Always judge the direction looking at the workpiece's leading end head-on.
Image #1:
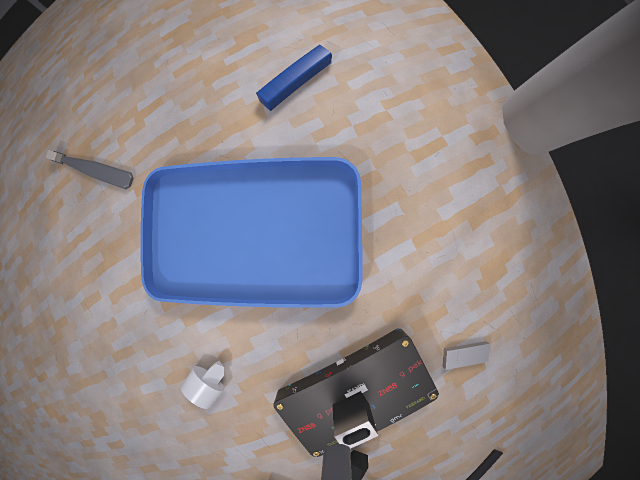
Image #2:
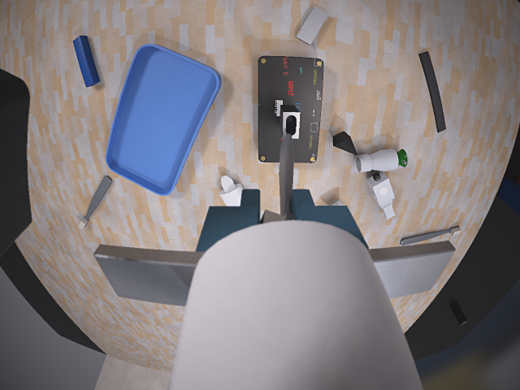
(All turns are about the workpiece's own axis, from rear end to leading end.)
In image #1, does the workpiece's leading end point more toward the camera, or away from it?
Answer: away

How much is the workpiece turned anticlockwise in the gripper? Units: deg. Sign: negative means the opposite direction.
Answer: +19

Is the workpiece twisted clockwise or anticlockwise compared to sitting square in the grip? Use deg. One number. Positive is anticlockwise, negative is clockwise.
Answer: +19
